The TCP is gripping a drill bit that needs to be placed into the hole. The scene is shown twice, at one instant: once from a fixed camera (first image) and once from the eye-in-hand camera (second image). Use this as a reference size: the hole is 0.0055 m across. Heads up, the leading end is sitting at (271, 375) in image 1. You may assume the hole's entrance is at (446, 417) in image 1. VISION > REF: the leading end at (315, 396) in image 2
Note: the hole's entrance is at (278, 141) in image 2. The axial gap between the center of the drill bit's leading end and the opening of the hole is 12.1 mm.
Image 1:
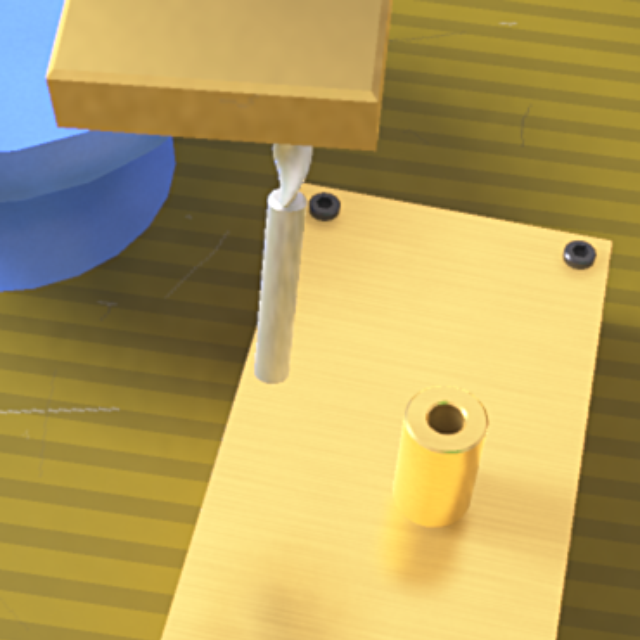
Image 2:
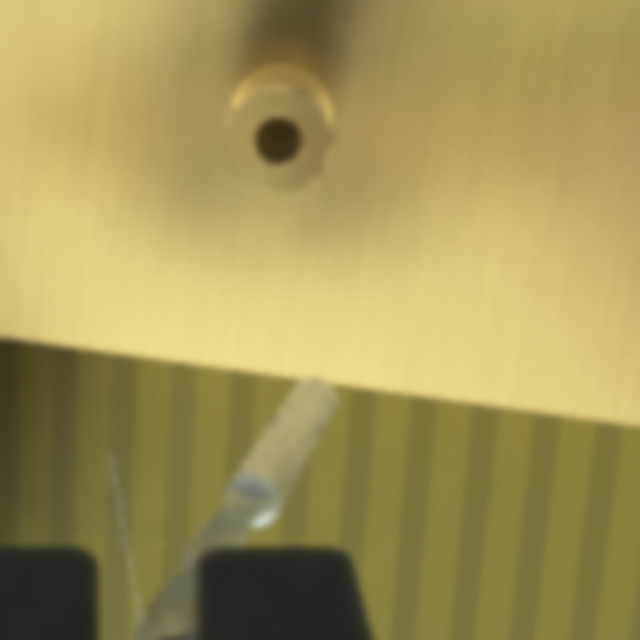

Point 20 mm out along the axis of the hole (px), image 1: (463, 333)
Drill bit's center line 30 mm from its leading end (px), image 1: (288, 198)
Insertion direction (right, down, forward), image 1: [-0.04, 0.58, 0.82]
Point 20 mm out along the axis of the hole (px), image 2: (276, 176)
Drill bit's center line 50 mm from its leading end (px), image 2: (190, 601)
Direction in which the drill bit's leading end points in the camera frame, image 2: [0.31, -0.21, 0.93]
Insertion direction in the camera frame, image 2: [0.11, -0.24, 0.96]
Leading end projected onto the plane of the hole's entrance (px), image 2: (314, 360)
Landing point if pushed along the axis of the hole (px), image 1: (269, 424)
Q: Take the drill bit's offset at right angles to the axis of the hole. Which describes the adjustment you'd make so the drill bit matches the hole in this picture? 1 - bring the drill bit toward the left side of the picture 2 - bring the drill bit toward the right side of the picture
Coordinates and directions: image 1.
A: 2
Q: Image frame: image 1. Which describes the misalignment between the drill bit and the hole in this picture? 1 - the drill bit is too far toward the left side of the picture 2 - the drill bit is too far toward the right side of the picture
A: 1
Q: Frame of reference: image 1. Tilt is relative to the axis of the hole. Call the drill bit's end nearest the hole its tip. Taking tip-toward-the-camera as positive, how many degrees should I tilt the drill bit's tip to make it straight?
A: -12 degrees
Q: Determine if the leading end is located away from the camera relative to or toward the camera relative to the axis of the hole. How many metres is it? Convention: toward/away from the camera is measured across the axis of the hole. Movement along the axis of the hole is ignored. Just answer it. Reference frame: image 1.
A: Toward, 0.0048 m
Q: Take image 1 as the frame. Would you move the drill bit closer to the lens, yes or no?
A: No
